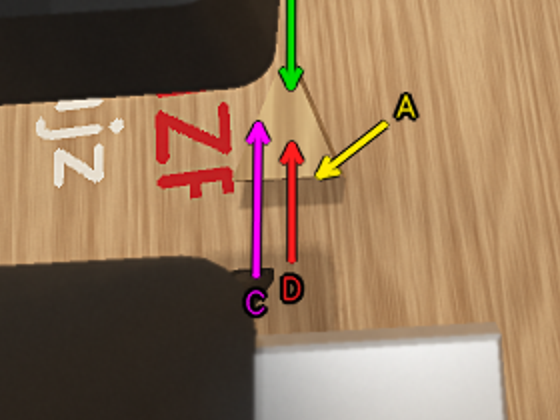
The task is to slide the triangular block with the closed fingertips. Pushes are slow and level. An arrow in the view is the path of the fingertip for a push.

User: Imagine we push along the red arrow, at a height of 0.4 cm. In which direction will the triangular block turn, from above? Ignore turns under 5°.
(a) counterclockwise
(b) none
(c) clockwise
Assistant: b
